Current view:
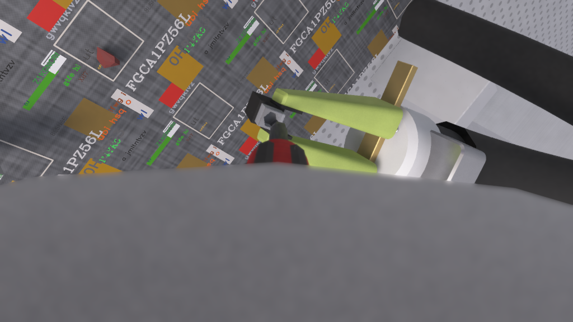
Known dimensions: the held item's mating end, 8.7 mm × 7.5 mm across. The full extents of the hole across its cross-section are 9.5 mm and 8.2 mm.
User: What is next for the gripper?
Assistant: Tilt the held item's back end 11° to the right and 5° toward the bottom of the picture, pivoting on its leading end. Turn it 7° clockwise, as seen from its back end. Move the held item 0.8 mm to the left and 1.2 mm toward the top of the picture. Then guide it straight in.

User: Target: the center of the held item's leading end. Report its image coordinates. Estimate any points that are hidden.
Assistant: (278, 129)

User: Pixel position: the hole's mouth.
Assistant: (271, 120)

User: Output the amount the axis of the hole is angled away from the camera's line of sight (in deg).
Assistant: 16°

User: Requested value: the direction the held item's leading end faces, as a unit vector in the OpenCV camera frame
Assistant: [-0.01, -0.23, 0.97]

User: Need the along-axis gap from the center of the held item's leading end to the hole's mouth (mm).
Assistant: 15.7 mm

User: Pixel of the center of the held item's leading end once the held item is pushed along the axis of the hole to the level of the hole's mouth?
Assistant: (273, 122)

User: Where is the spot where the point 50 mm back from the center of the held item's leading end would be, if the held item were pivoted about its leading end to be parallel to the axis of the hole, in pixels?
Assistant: (302, 158)

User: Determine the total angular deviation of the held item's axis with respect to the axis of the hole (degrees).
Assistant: 12°
